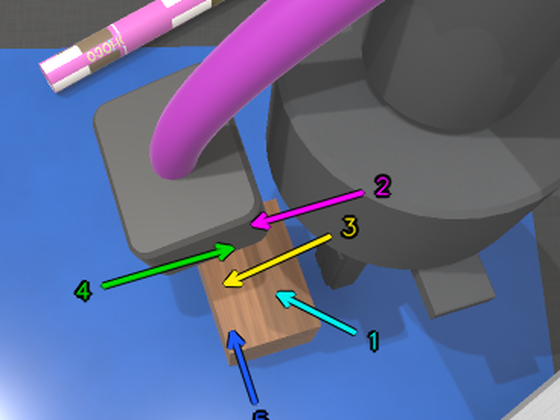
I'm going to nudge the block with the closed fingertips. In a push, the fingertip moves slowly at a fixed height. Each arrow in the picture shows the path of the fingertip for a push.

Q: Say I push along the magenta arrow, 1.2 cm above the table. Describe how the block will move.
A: It slides, and turns counterclockwise by about 20° (seen from above).
